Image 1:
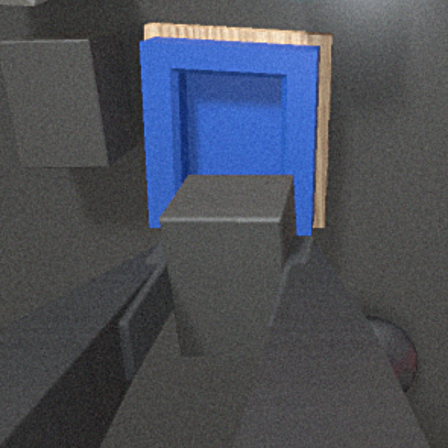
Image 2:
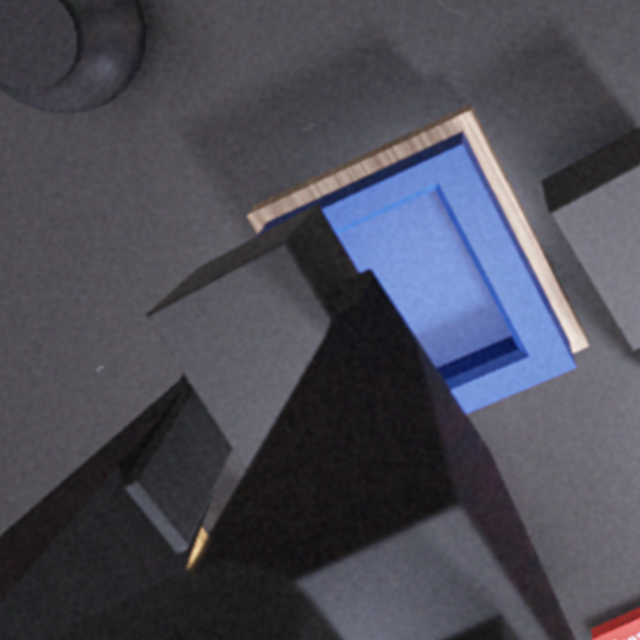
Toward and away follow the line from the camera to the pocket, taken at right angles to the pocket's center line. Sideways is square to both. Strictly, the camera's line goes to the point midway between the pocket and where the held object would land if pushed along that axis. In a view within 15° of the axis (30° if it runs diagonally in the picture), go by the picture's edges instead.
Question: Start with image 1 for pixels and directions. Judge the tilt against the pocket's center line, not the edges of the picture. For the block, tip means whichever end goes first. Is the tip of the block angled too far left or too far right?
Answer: Too far left
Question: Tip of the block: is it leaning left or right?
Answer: Left.
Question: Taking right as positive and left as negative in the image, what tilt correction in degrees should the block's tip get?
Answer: 3°
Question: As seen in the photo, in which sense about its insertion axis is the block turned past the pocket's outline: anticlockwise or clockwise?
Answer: anticlockwise
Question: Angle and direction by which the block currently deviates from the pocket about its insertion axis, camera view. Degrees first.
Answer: 3° counterclockwise
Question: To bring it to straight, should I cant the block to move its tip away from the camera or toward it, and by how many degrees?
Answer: Tip away from the camera, 5°
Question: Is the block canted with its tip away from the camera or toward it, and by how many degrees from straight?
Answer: Tip toward the camera, 5°
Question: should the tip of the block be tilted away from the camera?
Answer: yes
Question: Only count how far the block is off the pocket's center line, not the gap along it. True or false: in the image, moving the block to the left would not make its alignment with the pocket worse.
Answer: True
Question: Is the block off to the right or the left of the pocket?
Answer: It's off to the right.
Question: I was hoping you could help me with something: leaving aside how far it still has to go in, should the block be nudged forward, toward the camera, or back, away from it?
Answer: forward
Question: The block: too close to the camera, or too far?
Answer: Too far
